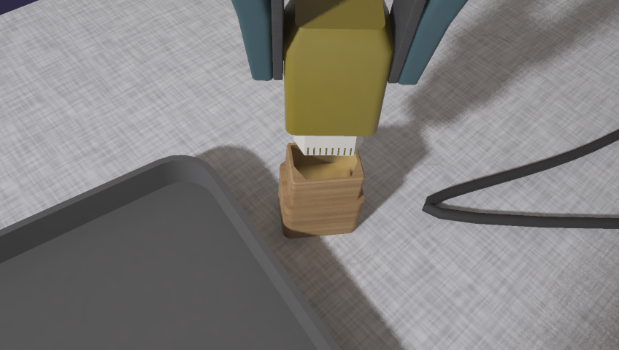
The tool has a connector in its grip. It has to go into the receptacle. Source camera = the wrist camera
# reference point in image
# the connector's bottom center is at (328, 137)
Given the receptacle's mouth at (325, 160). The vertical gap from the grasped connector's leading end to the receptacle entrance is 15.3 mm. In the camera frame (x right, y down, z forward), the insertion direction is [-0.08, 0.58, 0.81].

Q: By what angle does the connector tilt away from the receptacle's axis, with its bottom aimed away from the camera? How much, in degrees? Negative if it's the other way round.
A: 1
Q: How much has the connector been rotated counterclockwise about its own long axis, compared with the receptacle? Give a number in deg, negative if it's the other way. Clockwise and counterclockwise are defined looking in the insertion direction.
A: -8
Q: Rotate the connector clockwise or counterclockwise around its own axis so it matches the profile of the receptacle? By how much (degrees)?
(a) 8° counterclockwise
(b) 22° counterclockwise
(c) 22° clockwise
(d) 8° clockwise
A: a
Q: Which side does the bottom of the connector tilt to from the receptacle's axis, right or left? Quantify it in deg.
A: 3° right
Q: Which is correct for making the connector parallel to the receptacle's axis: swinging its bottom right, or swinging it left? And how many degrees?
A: 3° left
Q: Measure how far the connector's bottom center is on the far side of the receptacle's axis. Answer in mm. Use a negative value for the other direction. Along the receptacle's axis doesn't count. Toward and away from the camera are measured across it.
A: -2.7
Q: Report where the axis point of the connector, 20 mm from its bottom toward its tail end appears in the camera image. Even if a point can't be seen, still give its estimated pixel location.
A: (332, 92)
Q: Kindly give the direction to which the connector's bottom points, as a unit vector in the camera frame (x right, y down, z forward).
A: [-0.02, 0.57, 0.82]
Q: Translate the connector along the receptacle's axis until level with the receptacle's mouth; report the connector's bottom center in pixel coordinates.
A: (323, 166)
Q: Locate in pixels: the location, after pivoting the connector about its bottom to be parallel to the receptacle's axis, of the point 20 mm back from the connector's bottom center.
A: (335, 92)
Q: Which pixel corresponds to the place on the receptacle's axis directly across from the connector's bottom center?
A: (330, 131)
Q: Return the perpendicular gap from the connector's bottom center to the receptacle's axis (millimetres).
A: 2.7
